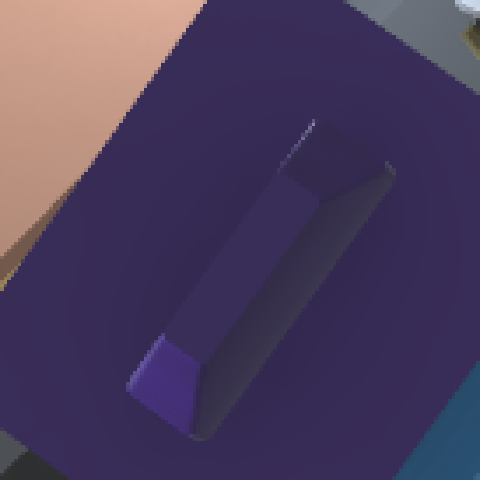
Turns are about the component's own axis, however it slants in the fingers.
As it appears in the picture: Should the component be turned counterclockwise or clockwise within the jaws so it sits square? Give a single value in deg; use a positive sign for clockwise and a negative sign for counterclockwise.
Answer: +11
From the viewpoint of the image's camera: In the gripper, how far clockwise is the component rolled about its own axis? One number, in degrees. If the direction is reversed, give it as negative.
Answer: -11
